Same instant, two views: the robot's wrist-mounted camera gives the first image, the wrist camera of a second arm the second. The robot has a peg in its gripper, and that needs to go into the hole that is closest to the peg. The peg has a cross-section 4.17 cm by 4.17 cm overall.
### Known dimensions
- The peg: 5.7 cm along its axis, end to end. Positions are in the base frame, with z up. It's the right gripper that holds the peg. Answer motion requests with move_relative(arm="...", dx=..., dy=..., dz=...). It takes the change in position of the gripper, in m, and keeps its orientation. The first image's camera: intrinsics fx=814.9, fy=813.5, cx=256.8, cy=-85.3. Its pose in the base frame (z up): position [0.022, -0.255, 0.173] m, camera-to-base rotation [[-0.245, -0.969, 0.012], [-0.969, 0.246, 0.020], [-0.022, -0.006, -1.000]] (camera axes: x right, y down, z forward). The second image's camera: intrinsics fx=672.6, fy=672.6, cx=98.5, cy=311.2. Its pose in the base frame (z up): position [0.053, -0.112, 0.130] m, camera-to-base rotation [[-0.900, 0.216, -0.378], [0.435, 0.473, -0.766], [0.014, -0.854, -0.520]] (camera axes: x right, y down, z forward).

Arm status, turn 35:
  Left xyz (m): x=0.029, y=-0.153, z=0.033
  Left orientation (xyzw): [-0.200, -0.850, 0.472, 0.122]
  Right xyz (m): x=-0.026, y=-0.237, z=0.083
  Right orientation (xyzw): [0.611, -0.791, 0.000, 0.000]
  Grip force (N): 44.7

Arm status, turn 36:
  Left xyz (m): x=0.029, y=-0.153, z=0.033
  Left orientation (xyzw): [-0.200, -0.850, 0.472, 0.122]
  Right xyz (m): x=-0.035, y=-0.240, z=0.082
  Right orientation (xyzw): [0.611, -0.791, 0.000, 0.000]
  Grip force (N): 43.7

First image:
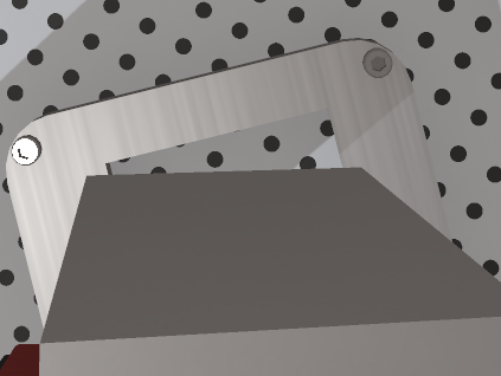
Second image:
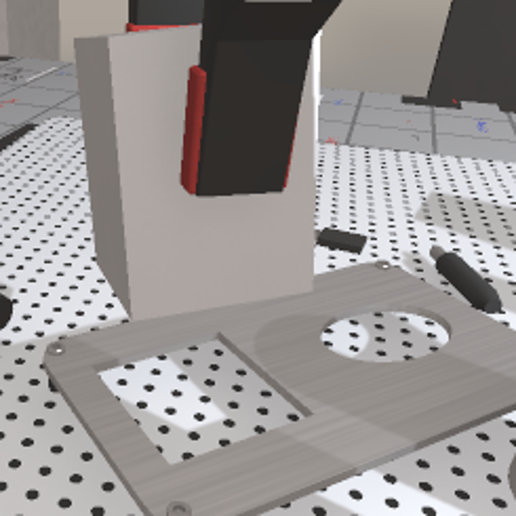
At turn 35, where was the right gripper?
x=-0.026, y=-0.237, z=0.083

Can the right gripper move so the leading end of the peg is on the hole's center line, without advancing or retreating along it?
move_relative(arm="right", dx=-0.005, dy=0.000, dz=0.000)
